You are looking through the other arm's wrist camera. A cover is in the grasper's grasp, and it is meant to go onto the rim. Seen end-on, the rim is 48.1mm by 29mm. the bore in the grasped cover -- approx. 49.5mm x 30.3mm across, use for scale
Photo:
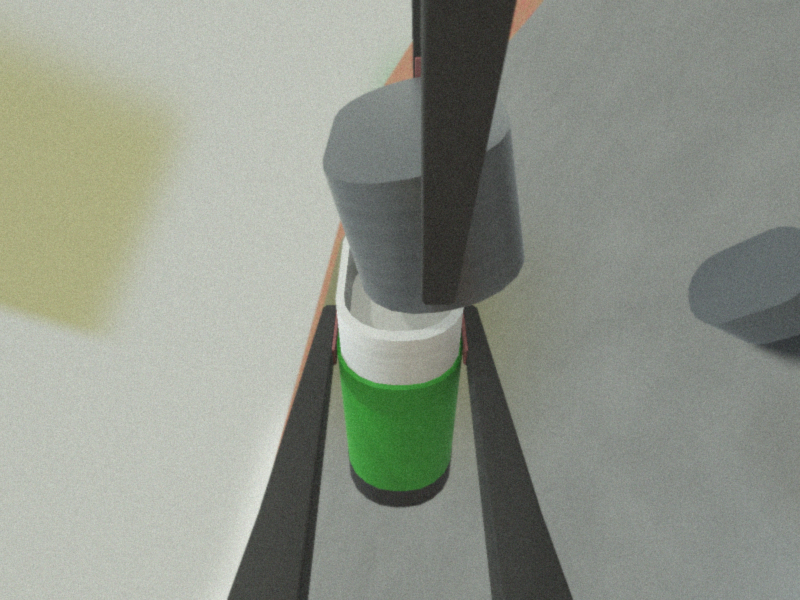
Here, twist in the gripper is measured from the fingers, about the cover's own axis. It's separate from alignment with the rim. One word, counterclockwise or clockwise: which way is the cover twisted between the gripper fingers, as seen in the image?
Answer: counterclockwise
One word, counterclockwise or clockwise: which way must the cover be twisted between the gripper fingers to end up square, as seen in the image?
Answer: clockwise
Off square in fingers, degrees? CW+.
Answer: -2°
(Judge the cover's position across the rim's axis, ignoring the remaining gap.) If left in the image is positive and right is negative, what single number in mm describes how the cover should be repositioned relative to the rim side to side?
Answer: +8.9 mm
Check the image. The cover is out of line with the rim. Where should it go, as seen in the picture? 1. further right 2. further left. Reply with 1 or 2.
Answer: 2
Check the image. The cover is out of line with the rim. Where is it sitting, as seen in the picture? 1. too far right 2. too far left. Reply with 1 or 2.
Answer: 1
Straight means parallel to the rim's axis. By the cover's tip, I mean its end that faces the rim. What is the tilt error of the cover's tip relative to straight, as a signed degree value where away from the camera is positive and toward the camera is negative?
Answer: -4°
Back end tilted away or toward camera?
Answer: away
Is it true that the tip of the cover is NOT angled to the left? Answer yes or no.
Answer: yes
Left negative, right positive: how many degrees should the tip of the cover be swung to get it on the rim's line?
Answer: -13°
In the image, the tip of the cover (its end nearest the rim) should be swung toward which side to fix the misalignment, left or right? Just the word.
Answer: left
